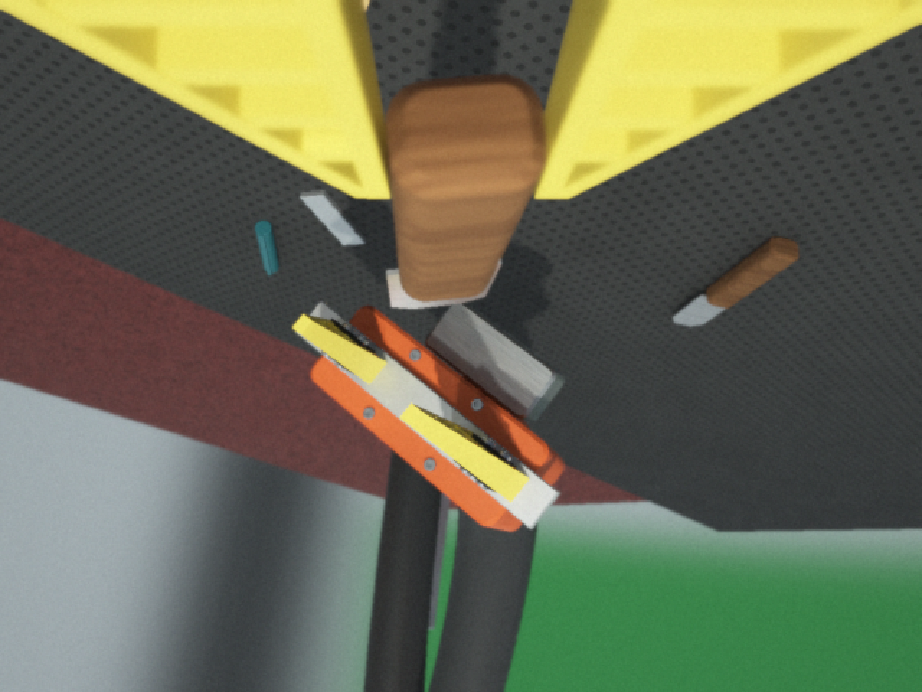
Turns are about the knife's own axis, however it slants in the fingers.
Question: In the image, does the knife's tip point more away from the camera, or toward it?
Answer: Away
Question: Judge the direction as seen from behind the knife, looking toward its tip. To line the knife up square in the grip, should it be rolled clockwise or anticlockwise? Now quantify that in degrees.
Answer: 7 deg clockwise
